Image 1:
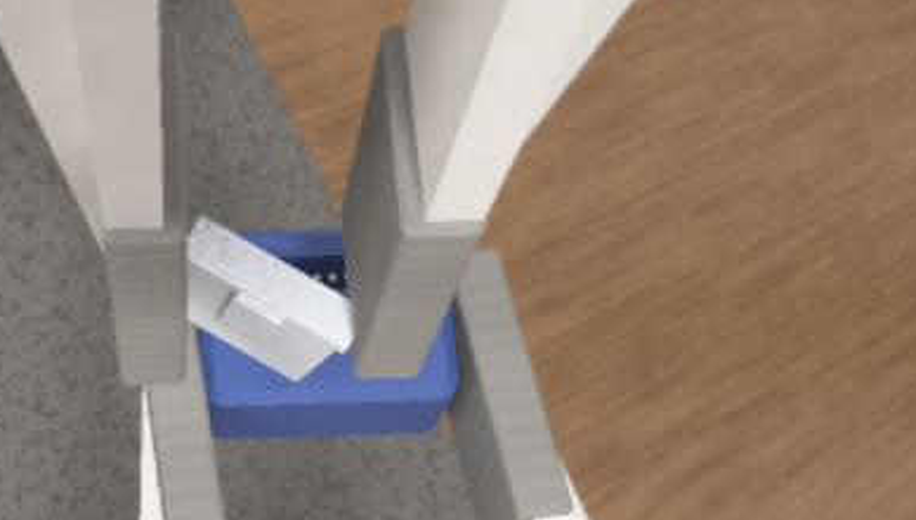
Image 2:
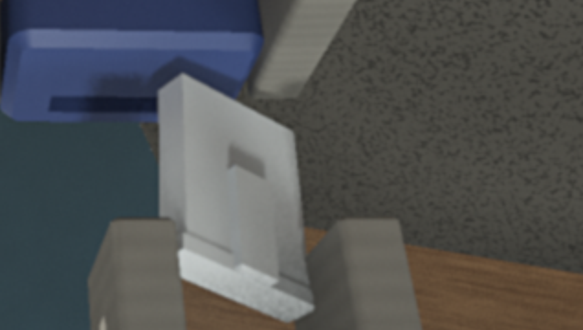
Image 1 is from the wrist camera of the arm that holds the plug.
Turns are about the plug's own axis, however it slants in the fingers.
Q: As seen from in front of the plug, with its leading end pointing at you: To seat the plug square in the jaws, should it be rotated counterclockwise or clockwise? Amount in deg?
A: Clockwise, 31°
